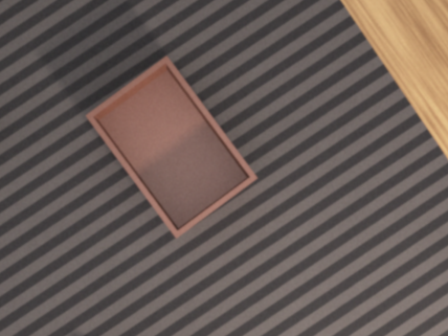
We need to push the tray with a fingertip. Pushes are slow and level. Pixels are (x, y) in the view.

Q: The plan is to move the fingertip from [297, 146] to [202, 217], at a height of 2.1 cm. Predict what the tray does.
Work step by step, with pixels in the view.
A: In the view, it goes mostly left.
The center of mass is at [172, 148].
The push's line passes below the center of mass.
Pushing left, below the center of mass, turns it clockwise.
Answer: It slides, and turns clockwise by about 35° (seen from above).
